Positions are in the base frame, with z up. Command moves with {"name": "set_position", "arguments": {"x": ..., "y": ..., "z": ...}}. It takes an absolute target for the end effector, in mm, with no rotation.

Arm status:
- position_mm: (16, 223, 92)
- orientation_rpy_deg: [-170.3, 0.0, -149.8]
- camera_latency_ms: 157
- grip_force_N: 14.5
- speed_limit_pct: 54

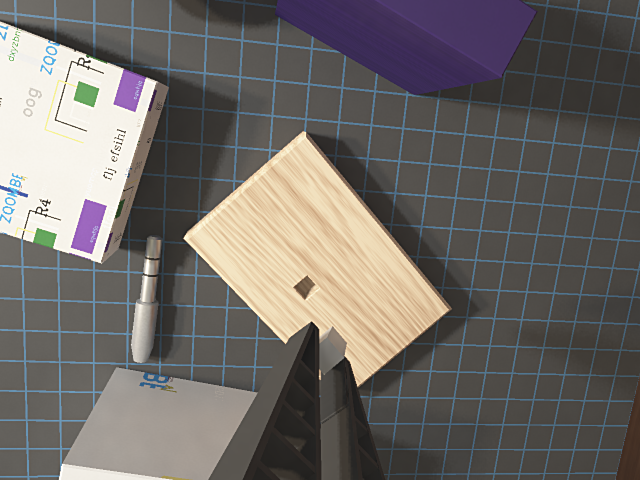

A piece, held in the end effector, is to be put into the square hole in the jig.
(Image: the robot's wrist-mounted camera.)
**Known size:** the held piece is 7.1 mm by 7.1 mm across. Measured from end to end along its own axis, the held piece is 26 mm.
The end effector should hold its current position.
{"name": "set_position", "arguments": {"x": 16, "y": 223, "z": 92}}
